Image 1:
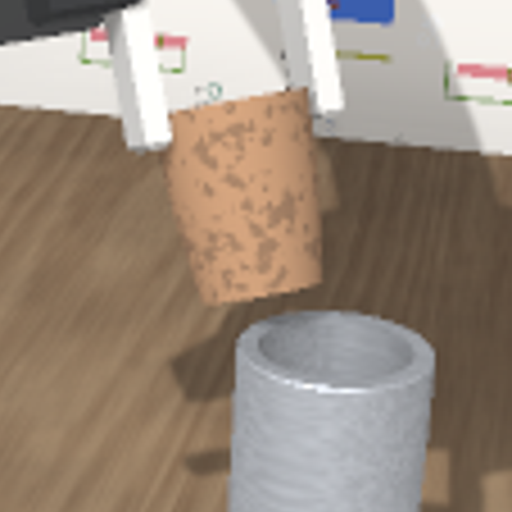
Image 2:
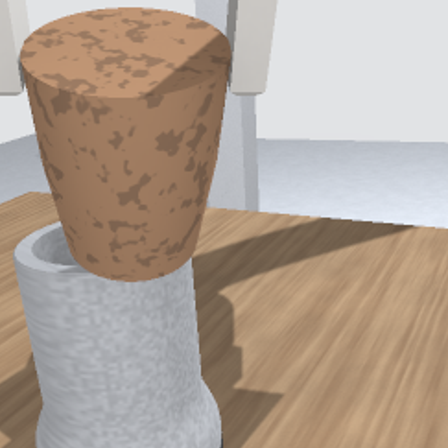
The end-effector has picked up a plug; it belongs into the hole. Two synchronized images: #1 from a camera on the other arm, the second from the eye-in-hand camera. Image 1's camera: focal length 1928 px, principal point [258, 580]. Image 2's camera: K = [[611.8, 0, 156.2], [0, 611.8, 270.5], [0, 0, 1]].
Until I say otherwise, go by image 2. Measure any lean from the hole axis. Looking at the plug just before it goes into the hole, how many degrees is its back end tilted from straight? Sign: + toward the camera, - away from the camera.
+21°
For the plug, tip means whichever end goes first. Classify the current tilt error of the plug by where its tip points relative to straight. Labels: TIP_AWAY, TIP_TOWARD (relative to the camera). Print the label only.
TIP_AWAY
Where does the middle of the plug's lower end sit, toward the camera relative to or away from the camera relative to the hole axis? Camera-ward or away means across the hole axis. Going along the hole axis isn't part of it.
toward
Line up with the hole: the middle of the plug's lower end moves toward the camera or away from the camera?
away
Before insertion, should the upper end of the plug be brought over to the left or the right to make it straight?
left
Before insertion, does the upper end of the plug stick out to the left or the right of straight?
right
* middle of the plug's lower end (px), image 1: [262, 291]
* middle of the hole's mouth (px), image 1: [336, 348]
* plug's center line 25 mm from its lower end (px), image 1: [233, 127]
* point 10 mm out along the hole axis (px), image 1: [341, 286]
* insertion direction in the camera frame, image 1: [-0.06, 0.87, 0.49]
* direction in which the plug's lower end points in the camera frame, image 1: [0.18, 0.96, 0.23]
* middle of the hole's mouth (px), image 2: [101, 238]
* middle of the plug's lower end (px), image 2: [132, 236]
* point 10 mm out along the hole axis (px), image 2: [92, 182]
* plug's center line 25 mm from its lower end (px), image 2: [127, 78]
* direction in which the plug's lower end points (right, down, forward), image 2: [0.00, 0.73, 0.69]
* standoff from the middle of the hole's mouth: 4.7 mm
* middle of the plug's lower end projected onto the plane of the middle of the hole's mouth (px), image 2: [136, 265]
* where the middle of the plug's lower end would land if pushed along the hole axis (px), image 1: [260, 319]
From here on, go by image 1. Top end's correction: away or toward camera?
toward
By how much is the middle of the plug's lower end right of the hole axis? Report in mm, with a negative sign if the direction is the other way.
-12.0
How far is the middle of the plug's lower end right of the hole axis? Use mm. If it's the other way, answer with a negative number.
-12.0
